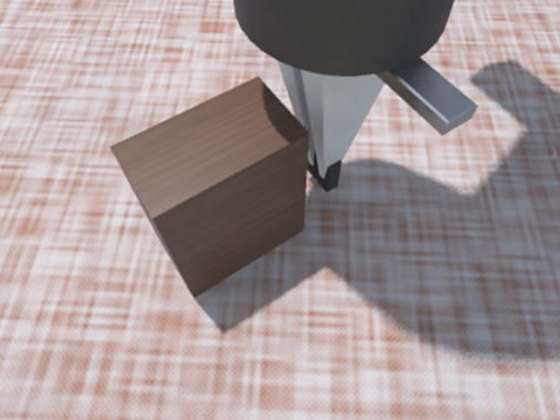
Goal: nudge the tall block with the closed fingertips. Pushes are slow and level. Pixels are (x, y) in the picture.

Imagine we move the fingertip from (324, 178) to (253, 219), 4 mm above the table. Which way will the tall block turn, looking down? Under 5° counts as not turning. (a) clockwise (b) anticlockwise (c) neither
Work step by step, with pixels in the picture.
In the picture, it goes mostly left.
The center of mass is at (223, 195). Projected to the push's height, it's at (231, 231).
The push's line passes through the center of mass.
Pushing left, through the center of mass, slides it with almost no turn.
Answer: c
